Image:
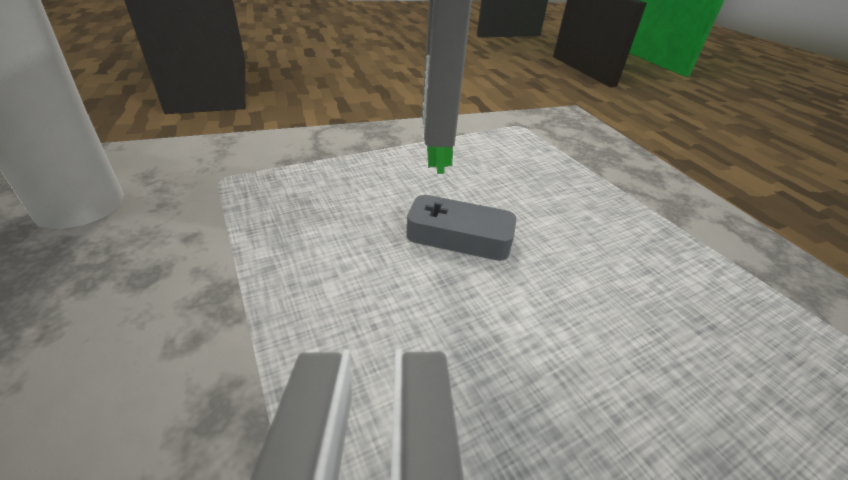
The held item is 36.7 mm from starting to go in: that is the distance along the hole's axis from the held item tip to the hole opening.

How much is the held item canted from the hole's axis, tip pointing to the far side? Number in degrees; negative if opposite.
+22.5
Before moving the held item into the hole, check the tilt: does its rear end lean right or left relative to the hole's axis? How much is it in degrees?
4.3 degrees left
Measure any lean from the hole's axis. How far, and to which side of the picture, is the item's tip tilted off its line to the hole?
4.3° to the right
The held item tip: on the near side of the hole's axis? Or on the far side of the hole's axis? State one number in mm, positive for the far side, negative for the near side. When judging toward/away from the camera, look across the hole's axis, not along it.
-0.1
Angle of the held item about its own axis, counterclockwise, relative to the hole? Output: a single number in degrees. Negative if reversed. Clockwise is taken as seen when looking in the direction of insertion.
+16.6
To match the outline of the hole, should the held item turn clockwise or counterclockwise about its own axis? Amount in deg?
16.6 degrees clockwise
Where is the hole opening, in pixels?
(435, 209)
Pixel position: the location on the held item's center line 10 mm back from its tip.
(440, 154)
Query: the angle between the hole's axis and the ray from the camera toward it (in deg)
54.6
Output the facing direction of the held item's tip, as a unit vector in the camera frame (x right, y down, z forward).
[0.04, 0.49, 0.87]
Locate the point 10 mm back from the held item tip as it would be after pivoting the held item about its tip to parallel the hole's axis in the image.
(441, 151)
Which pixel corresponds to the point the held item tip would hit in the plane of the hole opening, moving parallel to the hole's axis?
(435, 209)
